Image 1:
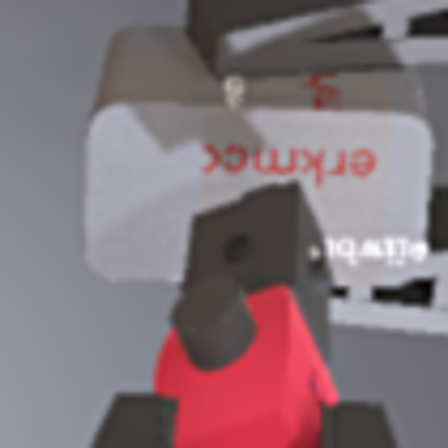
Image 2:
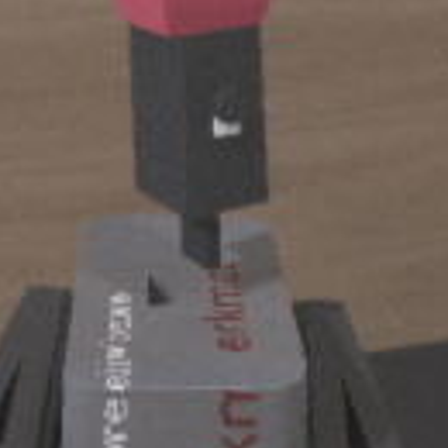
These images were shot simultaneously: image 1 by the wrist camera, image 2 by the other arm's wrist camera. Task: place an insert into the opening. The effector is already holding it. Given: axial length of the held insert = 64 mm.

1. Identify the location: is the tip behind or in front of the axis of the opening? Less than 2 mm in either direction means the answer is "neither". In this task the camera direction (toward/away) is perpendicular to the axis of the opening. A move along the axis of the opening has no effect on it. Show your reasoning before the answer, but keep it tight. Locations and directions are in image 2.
Image 2: tip at [203, 260], opening at [161, 290]
Image 1: tip at [262, 194], opening at [263, 213]
Let g be the gap along the axis, d the offset away from image 2's camera, and s the offset to the right in image 2
s ≈ 4.2 mm
In image 2 it looks 2.9 mm out along the axis: 0.92 g + 0.4 d - 0.01 s = 2.9
In image 1 it looks 0.0 mm across the axis (right is positive): -0.99 d + 0.1 s = 0.0
Solving: g = 3.0 mm, d = 0.4 mm
Answer: neither
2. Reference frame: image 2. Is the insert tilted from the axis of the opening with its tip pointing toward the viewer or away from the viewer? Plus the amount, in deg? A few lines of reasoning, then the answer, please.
If it were straight, the insert would be seen about 68° from end-on
It's seen about 70° from end-on
Its back end leans 70 - 68 = 2° away from the viewer, so its tip points toward the viewer
Answer: Toward, 2°
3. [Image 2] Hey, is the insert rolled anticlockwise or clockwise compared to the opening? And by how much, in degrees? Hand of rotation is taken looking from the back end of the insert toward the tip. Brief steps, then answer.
Across its tip, its midline runs from [194, 262] to [212, 257]
Matched to the opening, that would run from [193, 260] to [213, 259]
So it's rolled about 25° anticlockwise
Answer: Anticlockwise, 25°
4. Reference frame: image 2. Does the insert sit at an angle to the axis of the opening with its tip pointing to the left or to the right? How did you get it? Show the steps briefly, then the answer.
Tip at [203, 260]
20 mm back along its center line: [194, 62]
If it were straight, that would be at [210, 63]
The difference has a component of 16.1 px to the left
At about 9.59 px/mm, that's 16.1 / 9.59 = 1.7 mm
Its back end leans asin(1.7 / 20) = 5° that way, so its tip points to the right
Answer: Right
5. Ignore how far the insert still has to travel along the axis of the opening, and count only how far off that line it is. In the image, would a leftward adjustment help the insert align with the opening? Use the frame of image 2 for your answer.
Yes
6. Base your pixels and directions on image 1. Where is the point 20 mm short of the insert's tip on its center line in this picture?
[255, 316]
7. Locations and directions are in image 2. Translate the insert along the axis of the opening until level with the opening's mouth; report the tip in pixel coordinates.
[202, 289]
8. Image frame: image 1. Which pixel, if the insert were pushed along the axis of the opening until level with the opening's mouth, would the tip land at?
[262, 180]
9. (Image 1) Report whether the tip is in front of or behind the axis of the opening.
In front
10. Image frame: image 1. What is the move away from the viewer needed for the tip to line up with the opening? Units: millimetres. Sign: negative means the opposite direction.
4.2
